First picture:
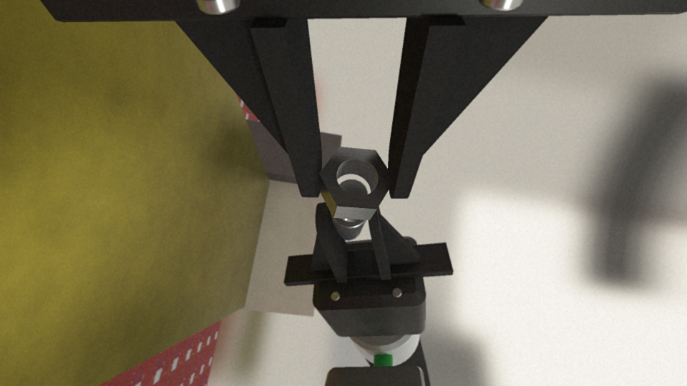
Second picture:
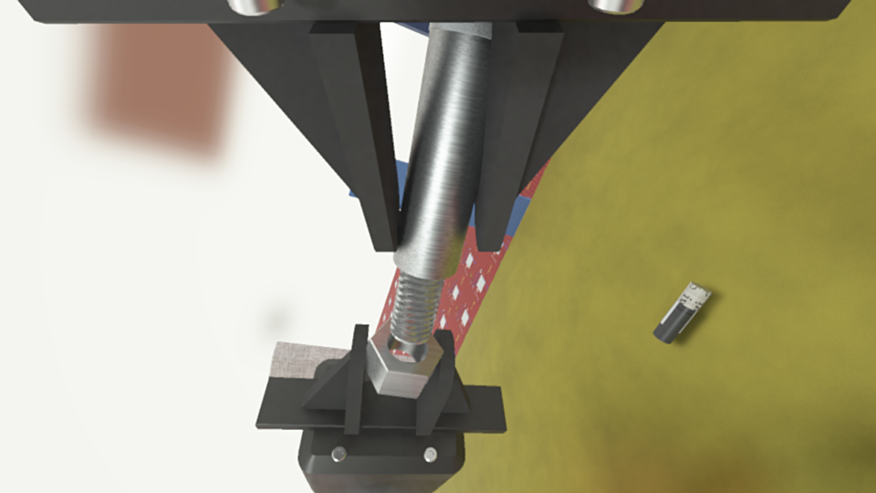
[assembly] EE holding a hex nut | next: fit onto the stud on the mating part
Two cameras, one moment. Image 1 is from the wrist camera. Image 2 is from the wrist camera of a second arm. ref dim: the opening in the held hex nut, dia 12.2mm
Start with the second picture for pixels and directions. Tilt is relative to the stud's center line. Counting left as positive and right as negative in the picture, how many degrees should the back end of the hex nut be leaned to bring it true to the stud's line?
-8°
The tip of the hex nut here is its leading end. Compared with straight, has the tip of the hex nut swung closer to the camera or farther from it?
closer
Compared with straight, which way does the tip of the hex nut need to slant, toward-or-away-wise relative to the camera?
Away from the camera
